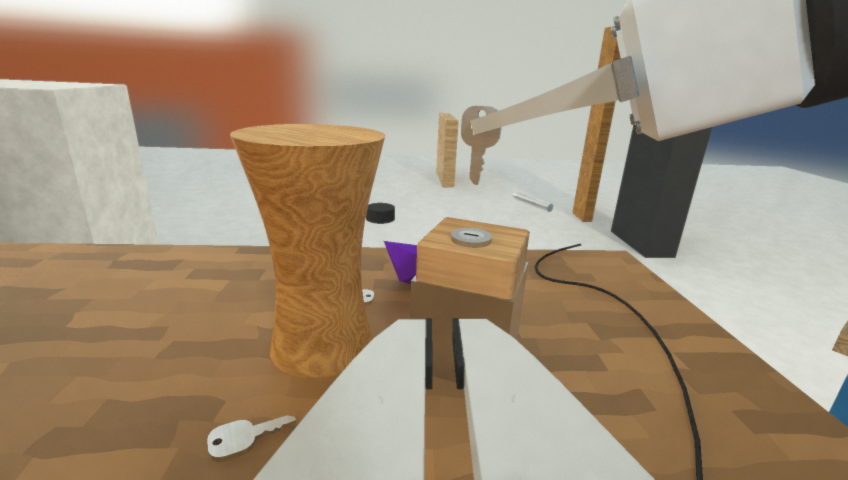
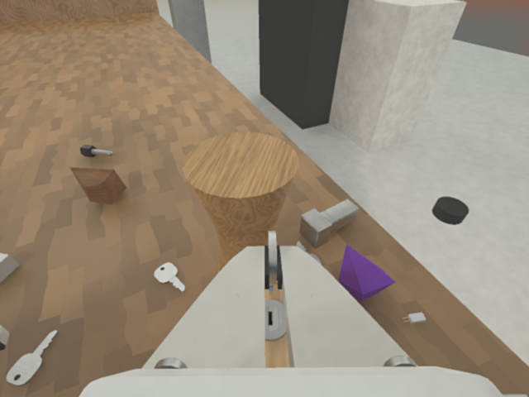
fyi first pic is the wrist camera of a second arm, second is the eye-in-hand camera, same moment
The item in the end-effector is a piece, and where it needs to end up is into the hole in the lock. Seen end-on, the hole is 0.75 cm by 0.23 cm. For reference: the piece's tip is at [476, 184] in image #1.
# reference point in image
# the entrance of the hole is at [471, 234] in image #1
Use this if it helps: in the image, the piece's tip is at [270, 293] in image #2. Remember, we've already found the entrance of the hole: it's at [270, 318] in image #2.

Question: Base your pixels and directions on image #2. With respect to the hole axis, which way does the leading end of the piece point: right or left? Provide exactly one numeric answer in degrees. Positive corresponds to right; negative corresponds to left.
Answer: 0
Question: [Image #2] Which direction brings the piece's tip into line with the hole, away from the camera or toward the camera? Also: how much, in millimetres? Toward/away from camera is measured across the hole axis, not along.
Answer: 0 mm
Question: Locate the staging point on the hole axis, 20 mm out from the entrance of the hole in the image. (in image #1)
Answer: [474, 197]
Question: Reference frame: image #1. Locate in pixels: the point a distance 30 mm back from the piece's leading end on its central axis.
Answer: [481, 121]
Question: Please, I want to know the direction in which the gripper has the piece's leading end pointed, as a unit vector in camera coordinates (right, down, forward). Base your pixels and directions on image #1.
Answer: [-0.05, 0.93, 0.37]
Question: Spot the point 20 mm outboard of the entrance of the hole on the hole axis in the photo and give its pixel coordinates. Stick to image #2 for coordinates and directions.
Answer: [270, 299]
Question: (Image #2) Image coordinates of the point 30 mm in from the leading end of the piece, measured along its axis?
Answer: [272, 253]
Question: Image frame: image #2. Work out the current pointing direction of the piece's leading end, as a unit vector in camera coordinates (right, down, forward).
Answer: [0.00, 0.74, 0.67]
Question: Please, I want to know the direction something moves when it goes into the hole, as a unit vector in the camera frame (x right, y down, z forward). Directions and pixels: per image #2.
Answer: [0.00, 0.74, 0.67]
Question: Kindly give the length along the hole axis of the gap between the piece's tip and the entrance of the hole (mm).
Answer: 26 mm
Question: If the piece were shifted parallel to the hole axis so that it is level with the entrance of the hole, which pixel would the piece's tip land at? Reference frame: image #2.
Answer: [270, 318]
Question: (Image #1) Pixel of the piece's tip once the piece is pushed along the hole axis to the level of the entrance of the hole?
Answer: [471, 234]
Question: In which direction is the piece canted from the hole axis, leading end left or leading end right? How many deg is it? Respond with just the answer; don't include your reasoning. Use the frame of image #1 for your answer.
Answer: 0°
